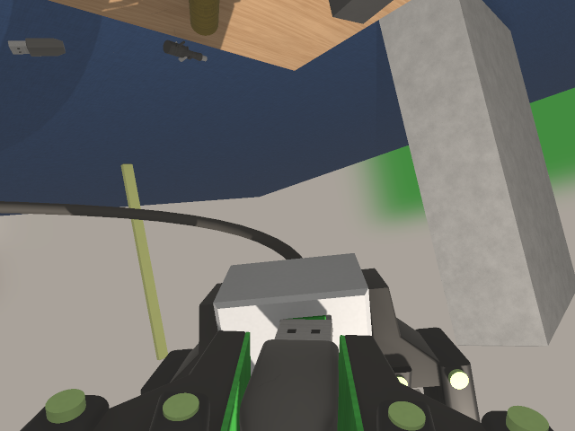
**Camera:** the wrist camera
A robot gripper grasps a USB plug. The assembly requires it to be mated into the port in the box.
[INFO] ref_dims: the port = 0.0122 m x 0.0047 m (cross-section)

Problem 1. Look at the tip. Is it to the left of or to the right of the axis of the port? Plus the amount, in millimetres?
Right, 0.1 mm
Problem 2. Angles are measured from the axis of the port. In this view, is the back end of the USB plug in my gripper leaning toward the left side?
Yes
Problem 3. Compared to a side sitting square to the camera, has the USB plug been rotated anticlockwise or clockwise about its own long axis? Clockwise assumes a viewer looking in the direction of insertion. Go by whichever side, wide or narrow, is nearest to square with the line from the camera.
Anticlockwise
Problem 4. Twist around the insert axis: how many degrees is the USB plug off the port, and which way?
3.1°, clockwise
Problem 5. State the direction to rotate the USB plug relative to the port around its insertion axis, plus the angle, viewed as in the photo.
counterclockwise, 3.1°
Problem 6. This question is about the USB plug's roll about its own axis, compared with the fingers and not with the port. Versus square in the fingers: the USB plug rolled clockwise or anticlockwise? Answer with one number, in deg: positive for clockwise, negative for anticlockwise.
-4.7
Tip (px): (306, 327)
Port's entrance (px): (306, 326)
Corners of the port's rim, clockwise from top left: (279, 319), (331, 314), (333, 332), (281, 337)
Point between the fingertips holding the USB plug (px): (293, 381)
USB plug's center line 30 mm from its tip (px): (288, 420)
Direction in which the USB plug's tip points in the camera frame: [0.15, -0.23, 0.96]
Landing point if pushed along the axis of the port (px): (306, 325)
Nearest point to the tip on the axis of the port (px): (306, 327)
